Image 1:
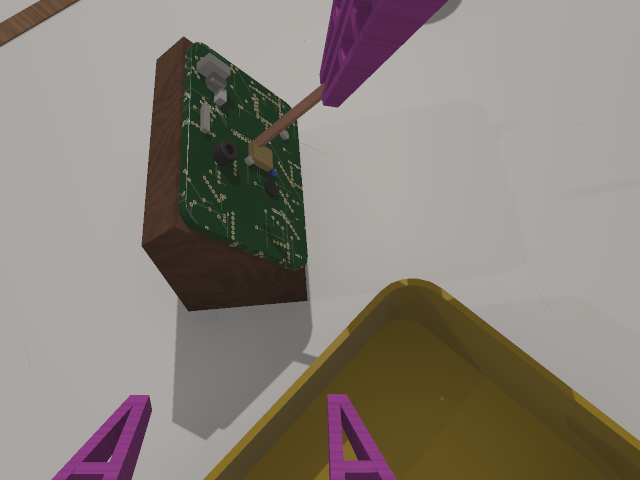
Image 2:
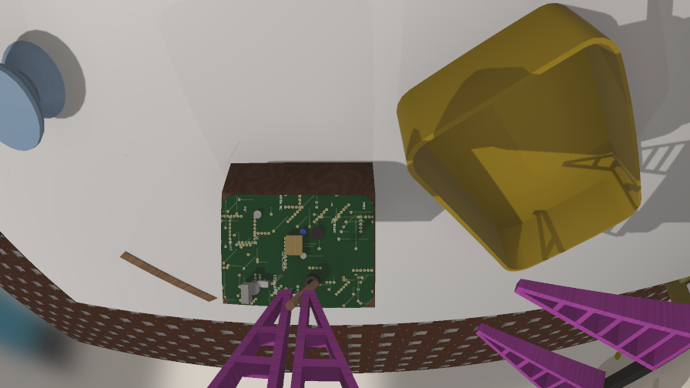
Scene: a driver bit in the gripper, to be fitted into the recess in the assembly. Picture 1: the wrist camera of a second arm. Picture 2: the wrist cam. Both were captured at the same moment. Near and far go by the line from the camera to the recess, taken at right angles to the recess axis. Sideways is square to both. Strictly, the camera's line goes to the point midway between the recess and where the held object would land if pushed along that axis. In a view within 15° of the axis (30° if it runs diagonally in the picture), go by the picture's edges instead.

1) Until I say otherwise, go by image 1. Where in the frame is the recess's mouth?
(230, 149)

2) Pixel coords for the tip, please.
(258, 143)

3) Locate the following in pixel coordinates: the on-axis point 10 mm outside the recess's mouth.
(251, 136)

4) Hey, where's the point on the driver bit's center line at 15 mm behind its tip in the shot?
(291, 116)

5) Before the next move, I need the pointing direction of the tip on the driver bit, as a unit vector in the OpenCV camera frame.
[-0.74, 0.47, 0.47]

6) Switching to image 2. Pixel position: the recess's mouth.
(311, 283)

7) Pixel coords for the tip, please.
(315, 283)

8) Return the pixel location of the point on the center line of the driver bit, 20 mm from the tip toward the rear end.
(304, 292)

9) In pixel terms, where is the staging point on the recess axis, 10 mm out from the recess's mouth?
(310, 287)

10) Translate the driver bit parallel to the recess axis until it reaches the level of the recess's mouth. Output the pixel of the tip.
(317, 279)

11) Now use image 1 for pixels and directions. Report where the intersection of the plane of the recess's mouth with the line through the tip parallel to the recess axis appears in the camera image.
(234, 158)

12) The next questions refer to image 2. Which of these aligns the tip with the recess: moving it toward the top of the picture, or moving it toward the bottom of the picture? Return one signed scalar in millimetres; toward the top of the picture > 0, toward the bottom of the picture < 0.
-1.9

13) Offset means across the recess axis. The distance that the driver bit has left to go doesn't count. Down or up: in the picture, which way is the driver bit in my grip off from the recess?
up

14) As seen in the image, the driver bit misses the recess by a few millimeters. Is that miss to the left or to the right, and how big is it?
To the right, 2.6 mm

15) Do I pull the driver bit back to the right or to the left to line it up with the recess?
left

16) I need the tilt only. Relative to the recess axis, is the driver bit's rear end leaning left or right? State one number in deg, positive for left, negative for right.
8

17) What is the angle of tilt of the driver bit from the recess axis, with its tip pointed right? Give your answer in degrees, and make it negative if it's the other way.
8

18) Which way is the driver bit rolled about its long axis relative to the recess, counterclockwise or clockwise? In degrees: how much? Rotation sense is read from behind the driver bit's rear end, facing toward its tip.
Unclear from this view: probably between 10 deg counterclockwise and 37 deg counterclockwise. I'd look again from closer, or from another side.
